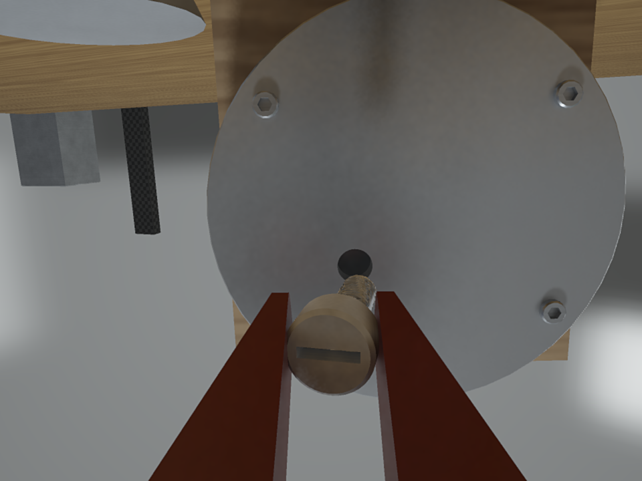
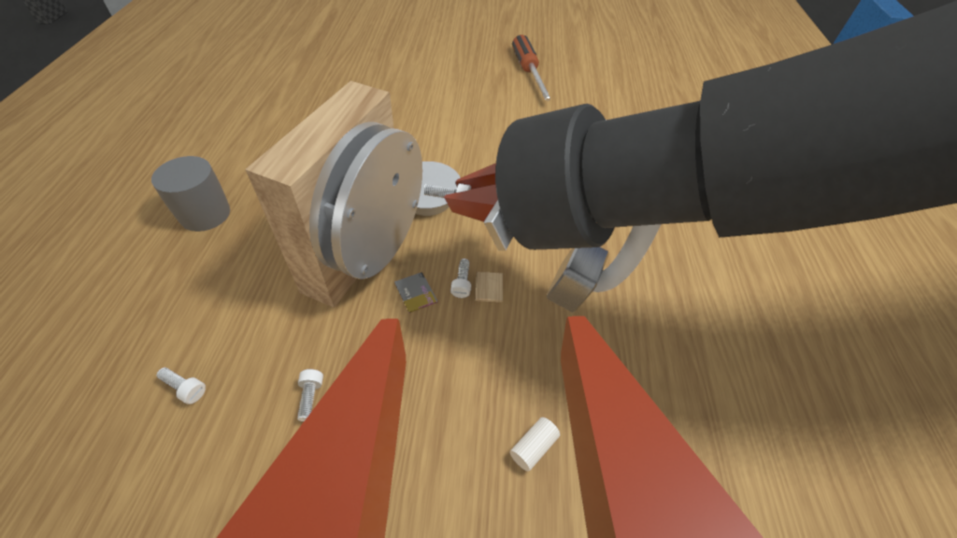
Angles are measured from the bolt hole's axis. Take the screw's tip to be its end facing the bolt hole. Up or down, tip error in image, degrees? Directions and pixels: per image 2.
Down 9°
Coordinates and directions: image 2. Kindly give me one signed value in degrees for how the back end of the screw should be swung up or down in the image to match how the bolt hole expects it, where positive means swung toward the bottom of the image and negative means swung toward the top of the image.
+9°
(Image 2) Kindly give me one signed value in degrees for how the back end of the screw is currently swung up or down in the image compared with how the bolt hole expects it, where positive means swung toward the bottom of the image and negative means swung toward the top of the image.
-9°
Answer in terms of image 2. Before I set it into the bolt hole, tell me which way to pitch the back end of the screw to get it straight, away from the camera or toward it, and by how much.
Toward the camera by 8°
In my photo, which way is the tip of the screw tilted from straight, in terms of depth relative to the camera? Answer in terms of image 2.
Toward the camera
